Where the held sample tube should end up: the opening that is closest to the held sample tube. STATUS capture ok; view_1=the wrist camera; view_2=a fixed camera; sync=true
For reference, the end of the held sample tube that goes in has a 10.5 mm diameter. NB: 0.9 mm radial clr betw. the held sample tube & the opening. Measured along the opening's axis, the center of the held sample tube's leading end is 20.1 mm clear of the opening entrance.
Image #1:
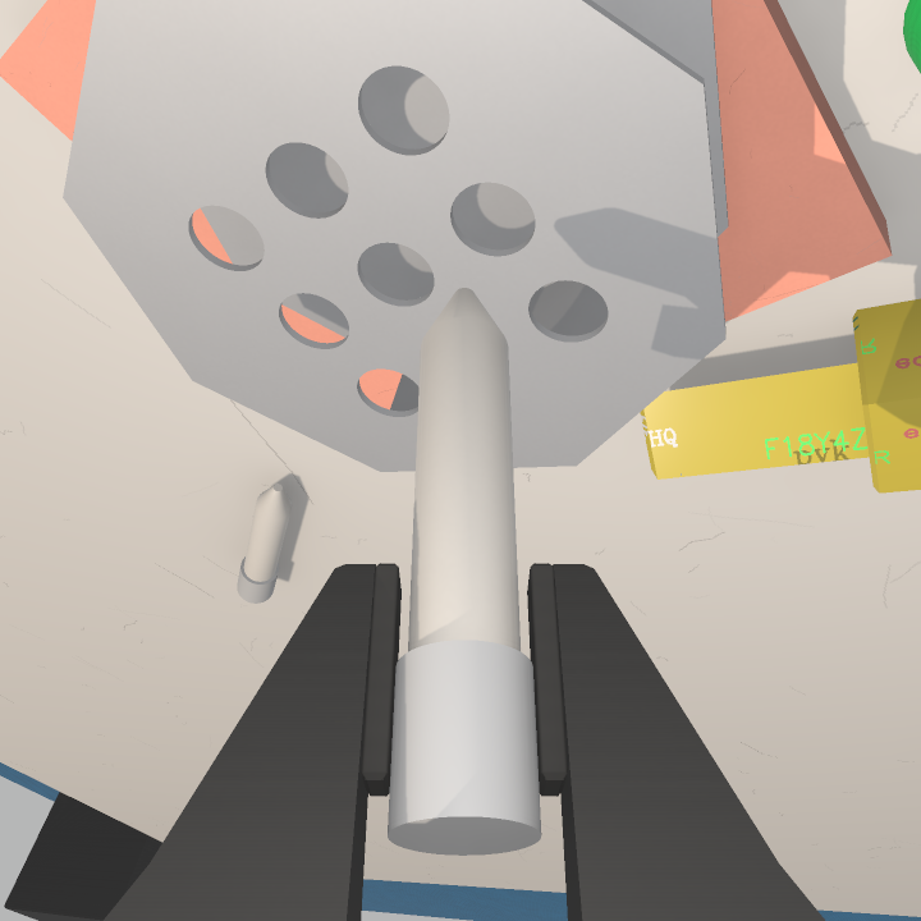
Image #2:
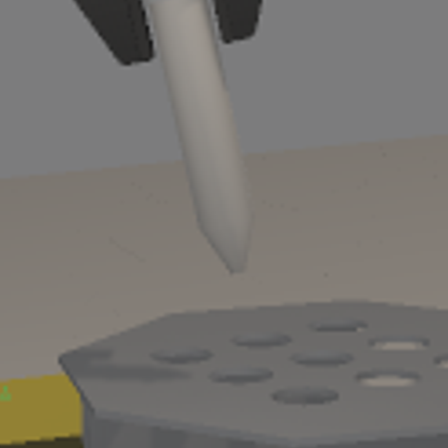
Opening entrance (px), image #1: [492, 220]
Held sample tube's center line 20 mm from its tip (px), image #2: [214, 164]
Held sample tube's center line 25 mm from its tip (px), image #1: [464, 453]
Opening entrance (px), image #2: [241, 375]
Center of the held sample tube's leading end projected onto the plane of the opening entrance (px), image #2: [240, 379]
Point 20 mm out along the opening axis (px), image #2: [238, 269]
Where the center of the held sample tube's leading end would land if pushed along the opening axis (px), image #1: [492, 203]
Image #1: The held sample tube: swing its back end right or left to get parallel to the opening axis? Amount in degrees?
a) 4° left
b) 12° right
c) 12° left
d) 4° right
c
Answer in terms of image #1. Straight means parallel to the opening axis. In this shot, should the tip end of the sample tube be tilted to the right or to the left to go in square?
It should be tilted to the right.
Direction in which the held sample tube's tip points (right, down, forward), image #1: [0.00, -0.80, 0.59]
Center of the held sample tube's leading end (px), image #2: [238, 272]
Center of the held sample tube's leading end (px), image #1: [464, 295]
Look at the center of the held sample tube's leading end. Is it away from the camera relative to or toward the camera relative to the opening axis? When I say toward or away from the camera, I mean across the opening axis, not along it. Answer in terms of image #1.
Toward
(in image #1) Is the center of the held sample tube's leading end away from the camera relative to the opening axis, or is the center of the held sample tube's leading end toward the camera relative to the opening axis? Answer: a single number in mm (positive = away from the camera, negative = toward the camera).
-3
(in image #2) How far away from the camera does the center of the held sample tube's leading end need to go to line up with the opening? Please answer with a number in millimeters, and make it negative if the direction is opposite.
3
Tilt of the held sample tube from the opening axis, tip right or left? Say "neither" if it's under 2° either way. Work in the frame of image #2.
Right
